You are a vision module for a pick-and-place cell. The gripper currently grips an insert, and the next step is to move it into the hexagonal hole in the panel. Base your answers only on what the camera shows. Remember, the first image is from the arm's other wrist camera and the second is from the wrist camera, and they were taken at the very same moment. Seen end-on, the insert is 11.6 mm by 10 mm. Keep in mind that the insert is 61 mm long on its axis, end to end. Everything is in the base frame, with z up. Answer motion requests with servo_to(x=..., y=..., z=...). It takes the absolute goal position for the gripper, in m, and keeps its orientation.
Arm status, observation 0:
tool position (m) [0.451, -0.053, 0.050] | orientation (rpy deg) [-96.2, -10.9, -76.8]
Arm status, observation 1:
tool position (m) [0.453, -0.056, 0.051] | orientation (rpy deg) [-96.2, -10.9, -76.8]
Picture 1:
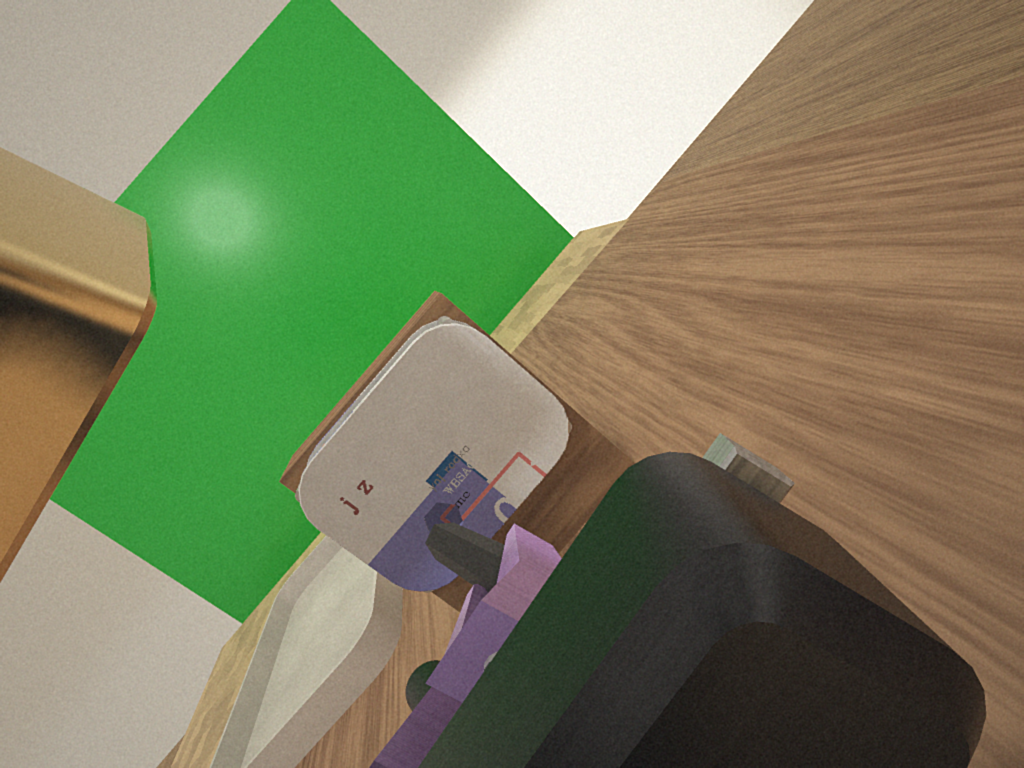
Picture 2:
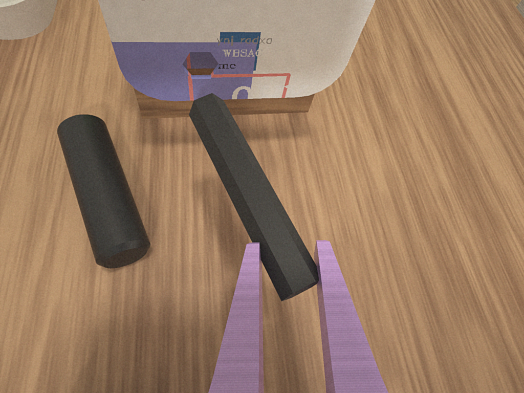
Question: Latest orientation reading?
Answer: [-96.2, -10.9, -76.8]

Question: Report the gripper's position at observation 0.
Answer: [0.451, -0.053, 0.050]

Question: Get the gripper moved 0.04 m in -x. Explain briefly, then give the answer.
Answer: Now at [0.453, -0.056, 0.051]
Move by [-0.040, 0.000, 0.000]
x: 0.453 - 0.040 = 0.413
y: -0.056 + 0.000 = -0.056
z: 0.051 + 0.000 = 0.051
Final answer: servo_to(x=0.413, y=-0.056, z=0.051)
